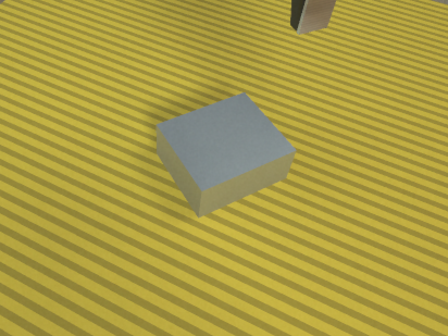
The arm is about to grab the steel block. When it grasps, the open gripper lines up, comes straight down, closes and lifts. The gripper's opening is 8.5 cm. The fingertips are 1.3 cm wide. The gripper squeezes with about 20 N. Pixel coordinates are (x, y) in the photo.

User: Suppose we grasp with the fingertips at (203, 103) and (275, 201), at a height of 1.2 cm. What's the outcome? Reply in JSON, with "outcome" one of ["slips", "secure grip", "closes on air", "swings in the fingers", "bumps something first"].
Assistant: {"outcome": "secure grip"}
